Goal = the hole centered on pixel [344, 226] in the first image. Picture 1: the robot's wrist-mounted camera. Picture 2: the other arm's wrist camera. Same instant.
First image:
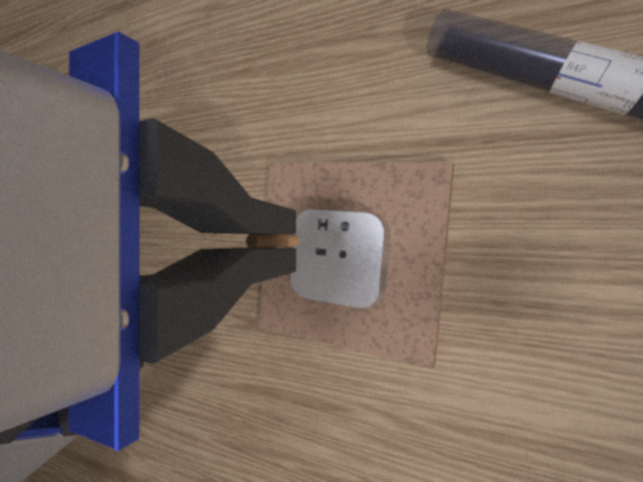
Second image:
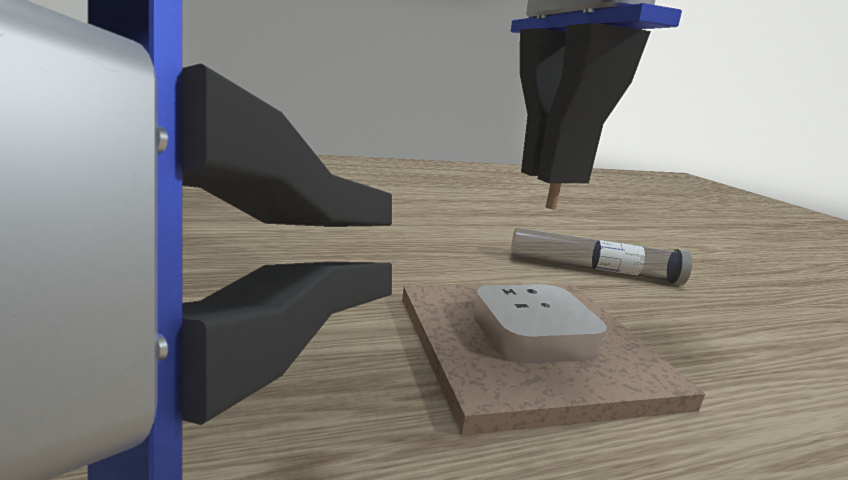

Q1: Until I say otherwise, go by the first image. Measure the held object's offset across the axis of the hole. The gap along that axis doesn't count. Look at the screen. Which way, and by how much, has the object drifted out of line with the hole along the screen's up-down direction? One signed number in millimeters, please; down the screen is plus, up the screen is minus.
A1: +7.0 mm
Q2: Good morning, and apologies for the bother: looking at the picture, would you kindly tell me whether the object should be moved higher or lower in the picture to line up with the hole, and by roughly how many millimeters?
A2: Higher, by 7.0 mm
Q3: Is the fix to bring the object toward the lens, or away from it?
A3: Toward the lens, 4.2 mm.
